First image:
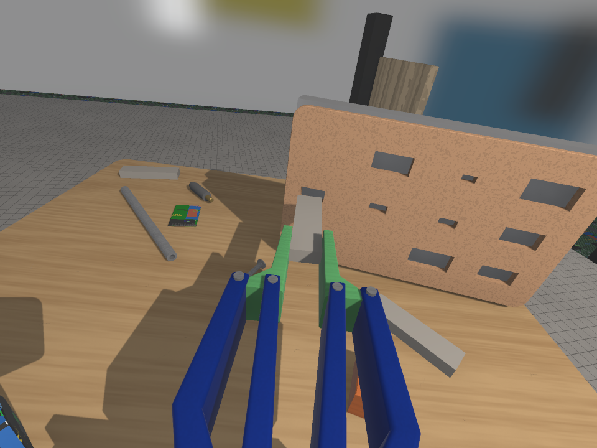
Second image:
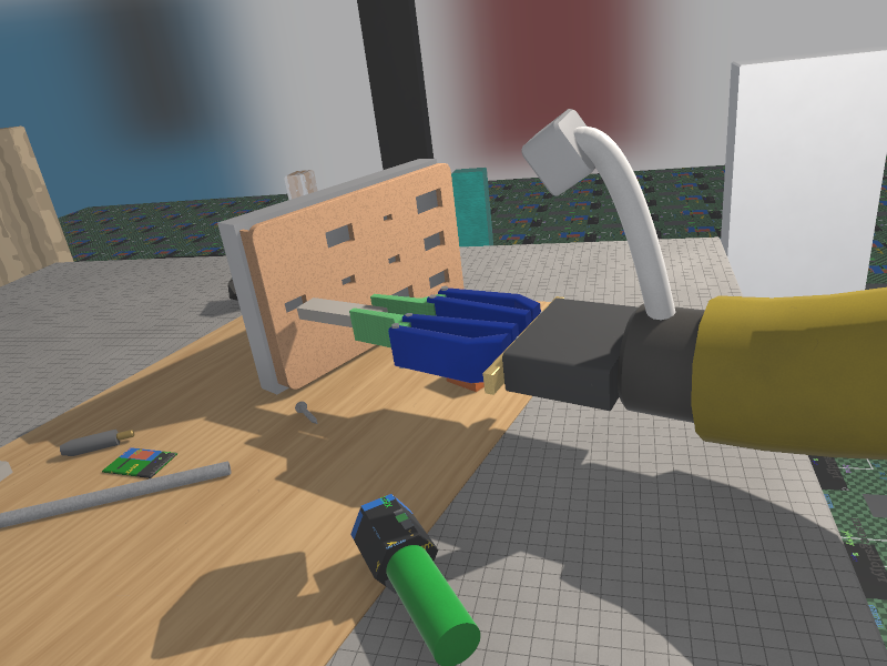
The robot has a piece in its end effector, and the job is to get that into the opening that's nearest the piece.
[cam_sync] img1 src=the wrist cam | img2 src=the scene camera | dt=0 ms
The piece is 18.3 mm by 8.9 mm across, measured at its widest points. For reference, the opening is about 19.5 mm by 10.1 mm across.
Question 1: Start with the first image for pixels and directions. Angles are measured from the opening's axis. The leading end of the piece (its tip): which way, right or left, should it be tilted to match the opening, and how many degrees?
Right, 9°
